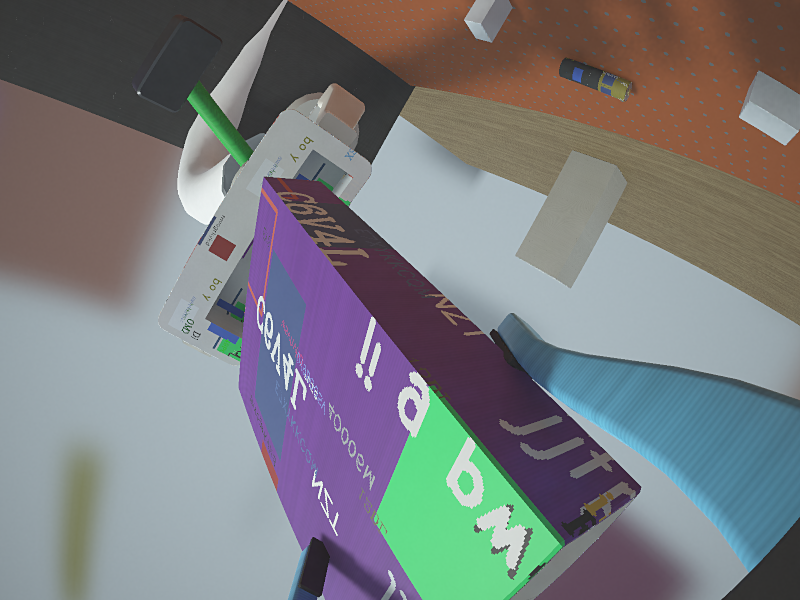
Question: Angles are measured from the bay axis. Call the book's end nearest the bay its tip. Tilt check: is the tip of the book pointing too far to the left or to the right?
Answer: left
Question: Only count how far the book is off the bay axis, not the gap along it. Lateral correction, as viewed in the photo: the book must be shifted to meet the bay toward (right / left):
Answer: Right
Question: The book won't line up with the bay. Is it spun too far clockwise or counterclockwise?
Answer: It's spun 25° too far counterclockwise.
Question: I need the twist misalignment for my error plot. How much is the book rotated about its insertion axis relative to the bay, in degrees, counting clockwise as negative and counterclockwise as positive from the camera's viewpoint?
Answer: 25°
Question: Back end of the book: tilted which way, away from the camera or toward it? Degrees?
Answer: Away from the camera, 9°
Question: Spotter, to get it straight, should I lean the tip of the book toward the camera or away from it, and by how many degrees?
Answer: Away from the camera, 9°
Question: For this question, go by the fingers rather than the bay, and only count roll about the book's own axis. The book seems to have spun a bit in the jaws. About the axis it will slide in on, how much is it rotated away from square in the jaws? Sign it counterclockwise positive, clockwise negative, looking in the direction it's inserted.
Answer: 25°
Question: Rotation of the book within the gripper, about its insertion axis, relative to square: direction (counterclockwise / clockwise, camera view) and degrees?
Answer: counterclockwise, 25°
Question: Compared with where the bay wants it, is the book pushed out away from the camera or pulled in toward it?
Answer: Pushed out
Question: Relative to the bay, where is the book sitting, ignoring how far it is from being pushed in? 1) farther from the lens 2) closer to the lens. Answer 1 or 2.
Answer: 1
